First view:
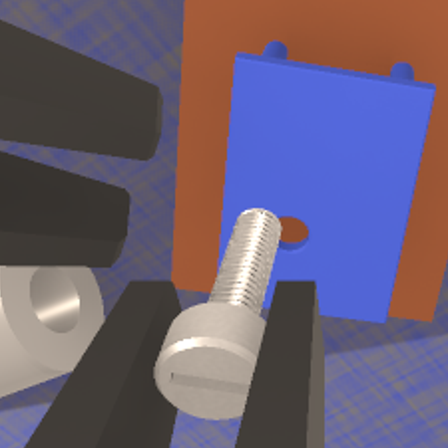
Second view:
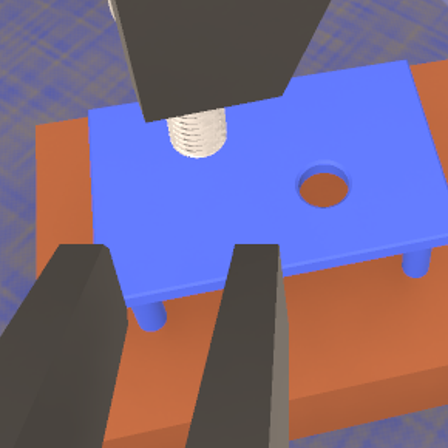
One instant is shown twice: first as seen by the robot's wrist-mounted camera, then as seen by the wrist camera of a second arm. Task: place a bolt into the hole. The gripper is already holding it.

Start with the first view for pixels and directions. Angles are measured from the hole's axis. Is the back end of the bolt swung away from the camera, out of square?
Yes
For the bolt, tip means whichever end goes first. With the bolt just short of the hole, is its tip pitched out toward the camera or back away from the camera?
Out toward the camera
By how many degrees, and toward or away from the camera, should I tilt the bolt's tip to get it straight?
2 degrees, away from the camera.
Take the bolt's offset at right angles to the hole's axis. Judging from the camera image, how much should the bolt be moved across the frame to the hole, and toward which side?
6 mm toward the right
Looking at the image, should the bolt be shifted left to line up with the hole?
No
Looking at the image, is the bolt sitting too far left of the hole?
Yes
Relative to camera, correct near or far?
Far
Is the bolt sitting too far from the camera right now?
No
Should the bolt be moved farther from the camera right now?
Yes
